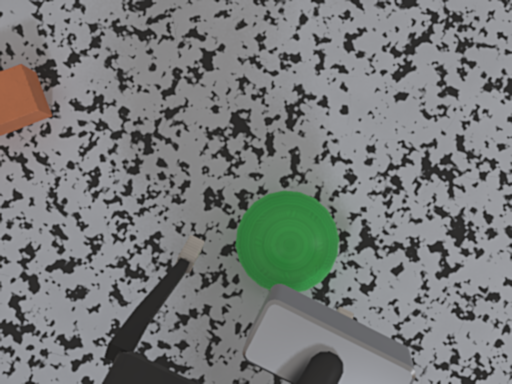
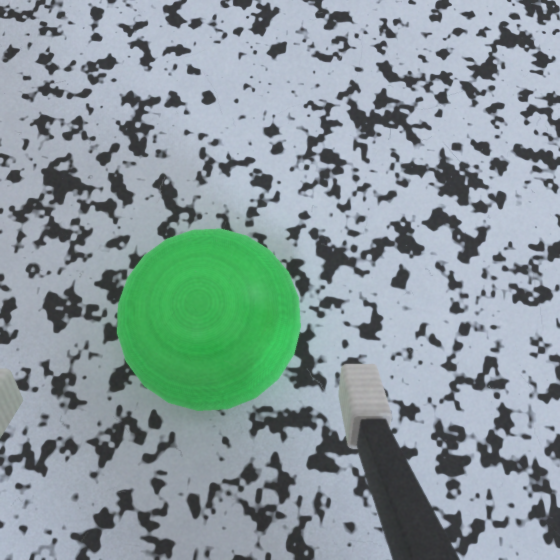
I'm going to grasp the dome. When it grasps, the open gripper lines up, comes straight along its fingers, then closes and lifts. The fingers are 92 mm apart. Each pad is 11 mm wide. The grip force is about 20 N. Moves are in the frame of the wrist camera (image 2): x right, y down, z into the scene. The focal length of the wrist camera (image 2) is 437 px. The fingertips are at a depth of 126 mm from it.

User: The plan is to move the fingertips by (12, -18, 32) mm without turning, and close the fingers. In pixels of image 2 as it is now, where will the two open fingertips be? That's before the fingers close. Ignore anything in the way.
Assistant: (106, 314) and (361, 311)

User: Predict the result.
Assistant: It's held firmly, and lifts cleanly.
